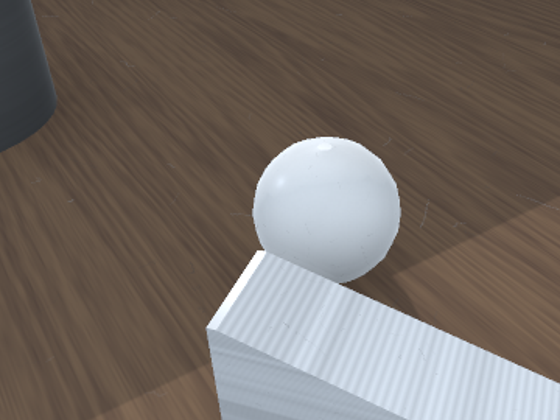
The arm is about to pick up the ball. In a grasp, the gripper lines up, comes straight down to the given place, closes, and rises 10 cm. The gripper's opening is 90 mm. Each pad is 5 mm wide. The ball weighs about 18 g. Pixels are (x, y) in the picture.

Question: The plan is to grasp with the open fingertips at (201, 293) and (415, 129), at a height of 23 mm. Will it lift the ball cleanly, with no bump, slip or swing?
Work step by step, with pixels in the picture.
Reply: Way in: clear.
The fingers overlap it by 15 mm from their tips.
Width at the pads: 36 mm
Once gripped, the pads press on it about 10° from head-on.
Weight: about 18 g
Center of mass: (326, 210), 1 mm horizontally from the middle of where it's gripped
The pads can hold that.
Answer: Yes
